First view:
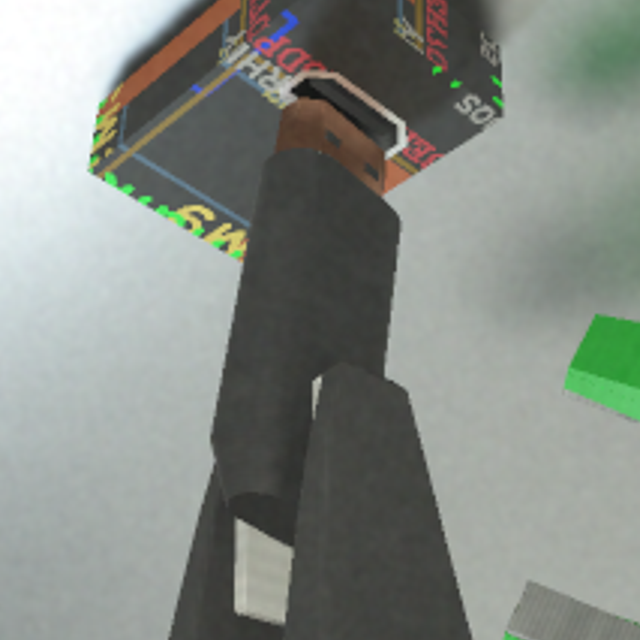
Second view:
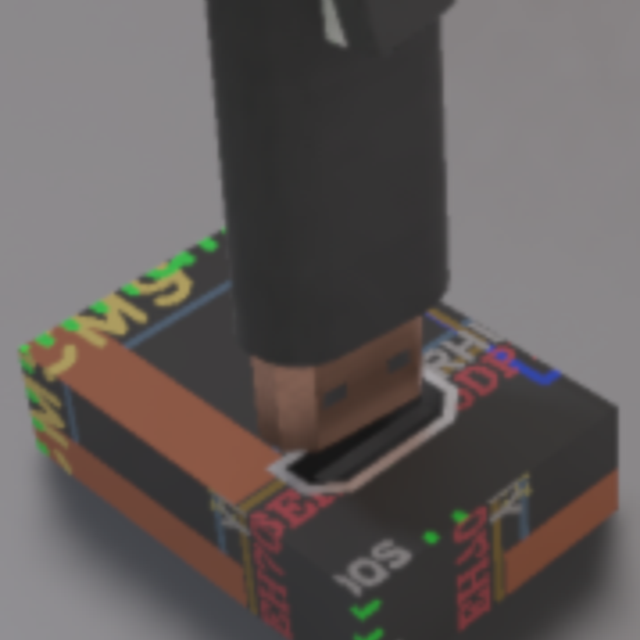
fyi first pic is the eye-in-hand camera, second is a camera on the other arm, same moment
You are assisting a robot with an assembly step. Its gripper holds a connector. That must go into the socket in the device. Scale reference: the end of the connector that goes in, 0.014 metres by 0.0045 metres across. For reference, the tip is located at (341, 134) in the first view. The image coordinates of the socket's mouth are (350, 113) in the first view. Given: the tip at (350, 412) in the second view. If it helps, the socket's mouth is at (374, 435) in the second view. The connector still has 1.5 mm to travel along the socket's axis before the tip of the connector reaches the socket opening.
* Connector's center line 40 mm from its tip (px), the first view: (295, 446)
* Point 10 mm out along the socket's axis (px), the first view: (348, 183)
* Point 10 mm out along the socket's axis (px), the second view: (365, 331)
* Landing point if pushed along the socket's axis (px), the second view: (351, 427)
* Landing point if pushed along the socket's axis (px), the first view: (342, 124)
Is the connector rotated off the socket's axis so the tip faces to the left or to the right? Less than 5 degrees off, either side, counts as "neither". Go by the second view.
neither
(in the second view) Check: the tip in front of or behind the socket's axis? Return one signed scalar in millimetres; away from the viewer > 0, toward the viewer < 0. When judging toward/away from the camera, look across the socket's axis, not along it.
1.1
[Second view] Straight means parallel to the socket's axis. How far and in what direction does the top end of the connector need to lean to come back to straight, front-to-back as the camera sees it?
5° toward the camera
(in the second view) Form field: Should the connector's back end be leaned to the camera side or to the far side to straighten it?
The back end should be leaned 5° to the camera side.
